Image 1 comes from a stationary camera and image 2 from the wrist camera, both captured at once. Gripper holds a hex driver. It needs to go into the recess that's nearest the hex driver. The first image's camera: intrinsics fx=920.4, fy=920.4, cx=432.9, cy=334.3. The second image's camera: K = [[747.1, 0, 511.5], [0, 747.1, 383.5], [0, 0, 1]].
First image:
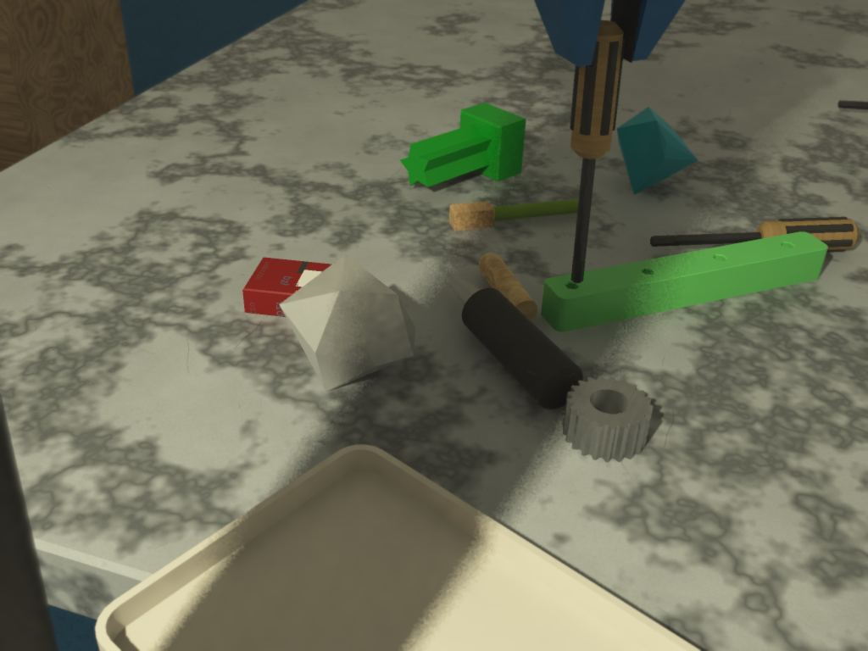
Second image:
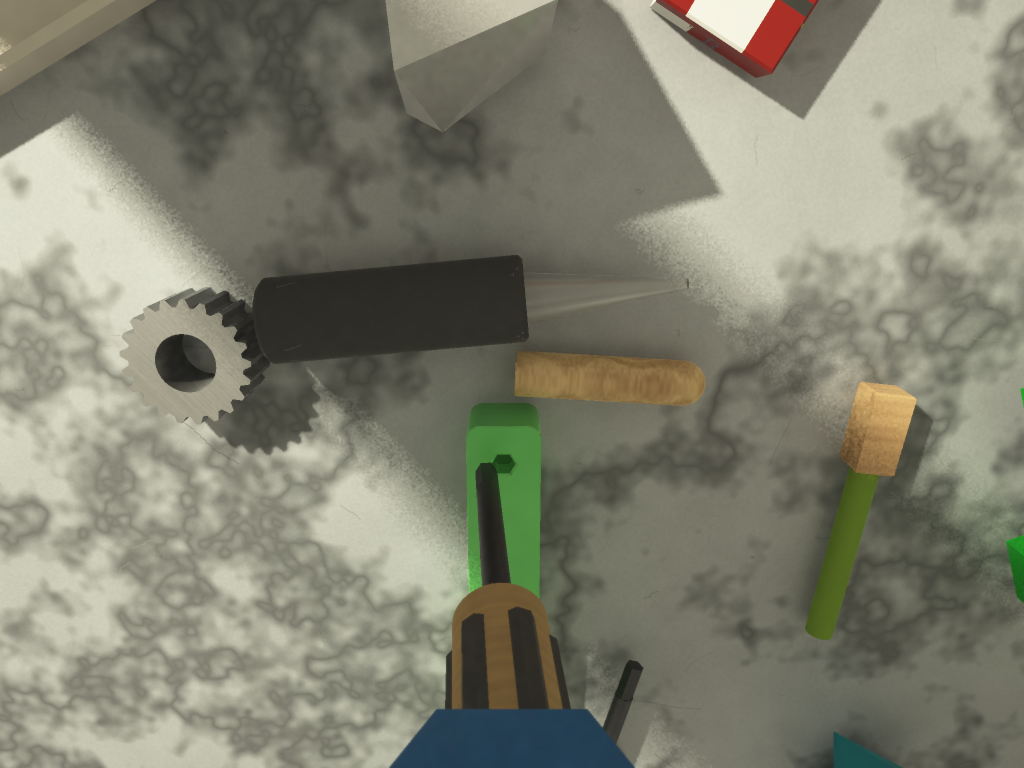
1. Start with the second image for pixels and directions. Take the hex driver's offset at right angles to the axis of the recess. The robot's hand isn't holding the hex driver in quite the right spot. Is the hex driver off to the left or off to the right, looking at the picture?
It's off to the left.

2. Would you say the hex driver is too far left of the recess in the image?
Yes

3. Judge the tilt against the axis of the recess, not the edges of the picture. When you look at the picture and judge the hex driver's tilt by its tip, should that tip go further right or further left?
The tip should go further right.
